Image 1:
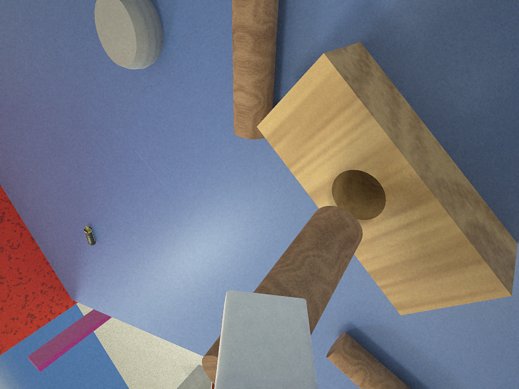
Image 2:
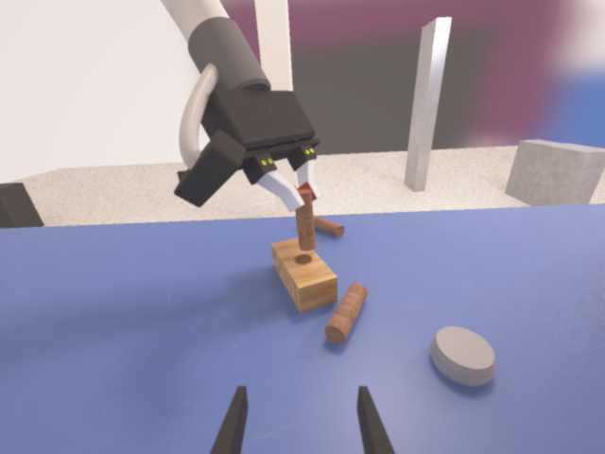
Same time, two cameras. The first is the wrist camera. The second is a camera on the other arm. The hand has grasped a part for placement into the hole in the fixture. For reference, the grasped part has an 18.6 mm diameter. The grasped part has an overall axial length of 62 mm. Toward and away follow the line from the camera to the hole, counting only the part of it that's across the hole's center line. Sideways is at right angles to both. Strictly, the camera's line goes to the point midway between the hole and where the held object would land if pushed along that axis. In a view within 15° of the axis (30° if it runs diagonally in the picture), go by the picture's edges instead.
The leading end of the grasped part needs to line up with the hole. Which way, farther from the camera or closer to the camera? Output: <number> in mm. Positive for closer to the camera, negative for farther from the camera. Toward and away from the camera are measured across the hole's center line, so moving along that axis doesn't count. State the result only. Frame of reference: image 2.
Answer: 7.1
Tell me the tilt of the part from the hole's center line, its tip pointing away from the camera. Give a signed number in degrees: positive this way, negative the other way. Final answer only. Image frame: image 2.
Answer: -4.5
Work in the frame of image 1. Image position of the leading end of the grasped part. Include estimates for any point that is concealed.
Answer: (336, 228)
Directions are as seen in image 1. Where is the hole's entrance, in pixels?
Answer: (357, 195)
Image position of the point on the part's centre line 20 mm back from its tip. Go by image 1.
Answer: (312, 264)
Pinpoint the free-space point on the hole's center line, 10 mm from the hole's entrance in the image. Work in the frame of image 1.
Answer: (345, 208)
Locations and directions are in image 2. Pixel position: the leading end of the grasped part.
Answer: (307, 247)
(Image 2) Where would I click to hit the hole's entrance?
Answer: (303, 259)
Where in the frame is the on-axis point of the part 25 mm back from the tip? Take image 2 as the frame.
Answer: (305, 225)
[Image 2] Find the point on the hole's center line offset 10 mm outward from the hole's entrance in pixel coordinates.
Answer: (302, 251)
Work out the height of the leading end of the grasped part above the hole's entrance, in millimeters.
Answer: 10.6
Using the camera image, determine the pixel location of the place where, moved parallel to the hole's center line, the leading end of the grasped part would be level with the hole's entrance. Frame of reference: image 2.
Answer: (308, 255)
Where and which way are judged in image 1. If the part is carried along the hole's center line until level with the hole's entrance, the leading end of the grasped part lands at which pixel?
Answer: (348, 214)
